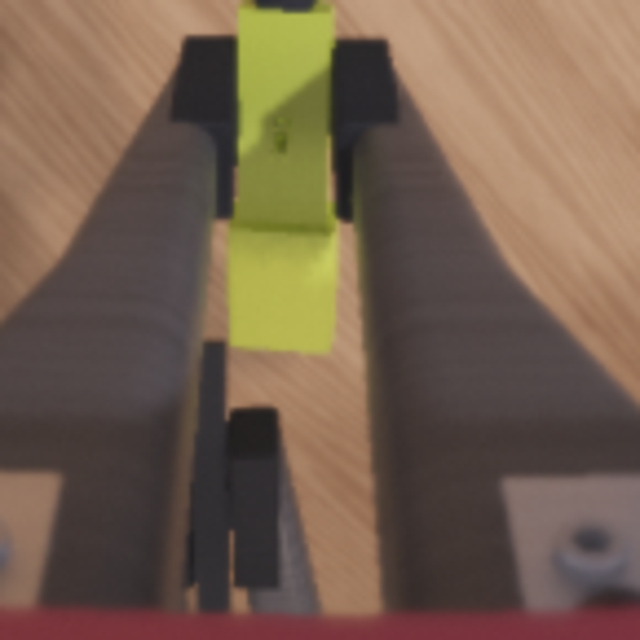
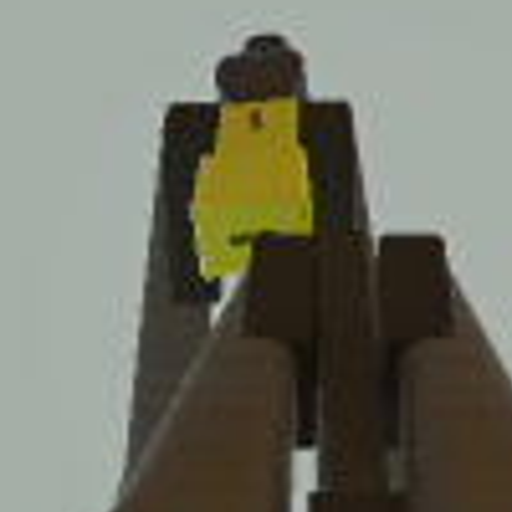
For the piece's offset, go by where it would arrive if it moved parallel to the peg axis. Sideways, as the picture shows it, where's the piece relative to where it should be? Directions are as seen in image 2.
Too far left
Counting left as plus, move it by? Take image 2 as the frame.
-10.2 mm
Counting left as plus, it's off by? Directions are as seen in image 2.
10.2 mm
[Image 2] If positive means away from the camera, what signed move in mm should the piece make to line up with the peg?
-1.2 mm
